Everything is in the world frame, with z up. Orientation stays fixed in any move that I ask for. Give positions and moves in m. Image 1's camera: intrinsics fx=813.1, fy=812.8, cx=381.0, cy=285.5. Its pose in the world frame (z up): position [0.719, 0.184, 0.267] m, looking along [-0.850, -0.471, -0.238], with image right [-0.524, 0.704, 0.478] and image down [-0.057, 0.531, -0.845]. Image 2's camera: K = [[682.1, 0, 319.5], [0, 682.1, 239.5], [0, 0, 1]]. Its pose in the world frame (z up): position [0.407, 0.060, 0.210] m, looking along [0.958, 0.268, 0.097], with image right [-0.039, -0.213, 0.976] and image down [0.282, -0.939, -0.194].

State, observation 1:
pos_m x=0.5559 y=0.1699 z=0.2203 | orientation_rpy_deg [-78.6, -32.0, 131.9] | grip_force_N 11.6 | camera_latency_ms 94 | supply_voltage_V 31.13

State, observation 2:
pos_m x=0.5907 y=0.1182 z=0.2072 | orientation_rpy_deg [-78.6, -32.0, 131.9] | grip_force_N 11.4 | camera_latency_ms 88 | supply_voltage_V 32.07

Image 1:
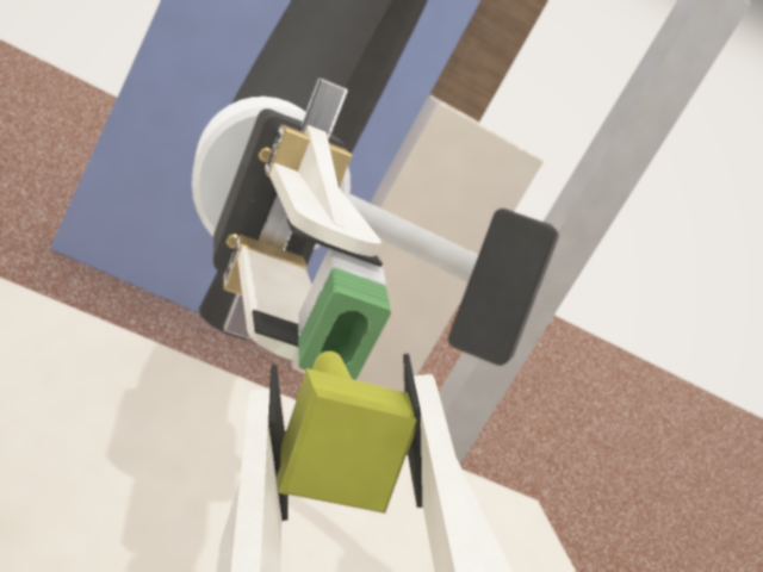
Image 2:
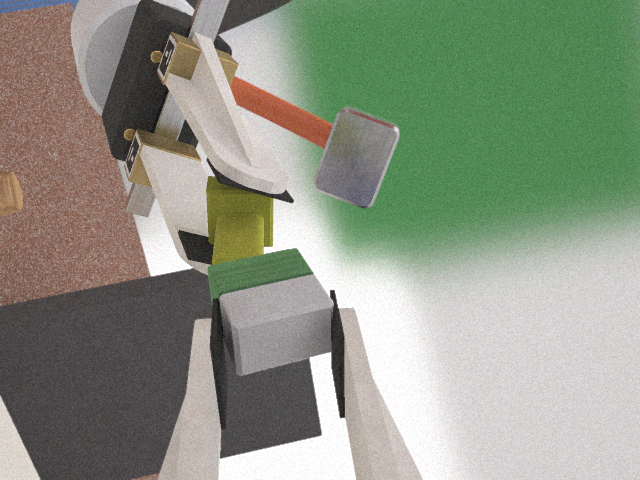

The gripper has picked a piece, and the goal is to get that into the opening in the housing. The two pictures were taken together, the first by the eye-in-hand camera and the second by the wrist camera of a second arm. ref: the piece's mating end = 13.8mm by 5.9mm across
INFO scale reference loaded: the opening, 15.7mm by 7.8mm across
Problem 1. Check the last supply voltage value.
32.07 V
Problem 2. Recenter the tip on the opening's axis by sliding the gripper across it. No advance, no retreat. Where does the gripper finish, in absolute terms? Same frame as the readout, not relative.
x=0.5864 y=0.1223 z=0.2079
